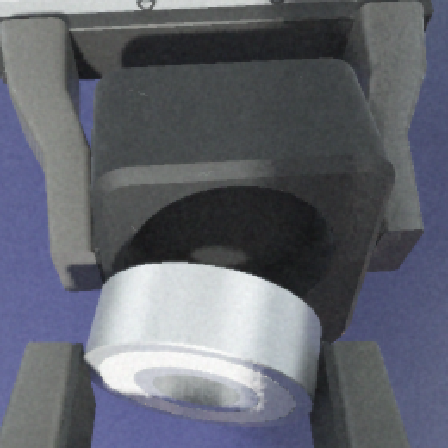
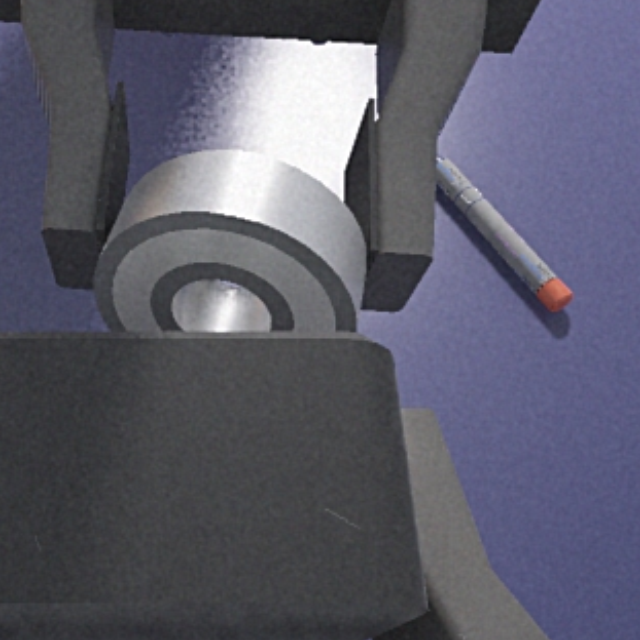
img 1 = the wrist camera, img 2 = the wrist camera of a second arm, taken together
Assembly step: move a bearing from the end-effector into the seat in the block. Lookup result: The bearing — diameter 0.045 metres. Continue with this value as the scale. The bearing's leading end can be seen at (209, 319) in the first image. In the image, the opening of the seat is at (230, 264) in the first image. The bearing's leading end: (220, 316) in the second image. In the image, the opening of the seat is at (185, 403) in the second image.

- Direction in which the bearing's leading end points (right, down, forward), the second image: [-0.25, 0.77, -0.58]
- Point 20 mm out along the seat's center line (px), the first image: (241, 340)
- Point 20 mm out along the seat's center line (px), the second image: (184, 297)
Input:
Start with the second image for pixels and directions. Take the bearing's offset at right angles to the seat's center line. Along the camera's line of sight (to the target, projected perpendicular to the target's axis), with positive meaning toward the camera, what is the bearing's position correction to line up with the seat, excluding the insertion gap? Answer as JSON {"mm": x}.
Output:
{"mm": -1}
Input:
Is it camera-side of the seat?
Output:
Yes.
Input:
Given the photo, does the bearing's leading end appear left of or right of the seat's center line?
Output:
Right
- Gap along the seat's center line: 15 mm
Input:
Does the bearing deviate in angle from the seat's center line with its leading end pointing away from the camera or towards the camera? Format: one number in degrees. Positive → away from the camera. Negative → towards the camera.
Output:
-13
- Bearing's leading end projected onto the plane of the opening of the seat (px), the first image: (202, 262)
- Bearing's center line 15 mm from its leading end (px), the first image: (196, 389)
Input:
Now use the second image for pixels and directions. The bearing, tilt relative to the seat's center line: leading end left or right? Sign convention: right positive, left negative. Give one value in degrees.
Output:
-14
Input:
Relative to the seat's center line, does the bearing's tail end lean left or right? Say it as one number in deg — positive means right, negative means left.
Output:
+14
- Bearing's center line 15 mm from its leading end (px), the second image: (238, 255)
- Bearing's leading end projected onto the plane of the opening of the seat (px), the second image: (223, 400)
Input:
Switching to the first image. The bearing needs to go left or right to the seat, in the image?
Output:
Right
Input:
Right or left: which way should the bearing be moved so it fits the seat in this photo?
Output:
right
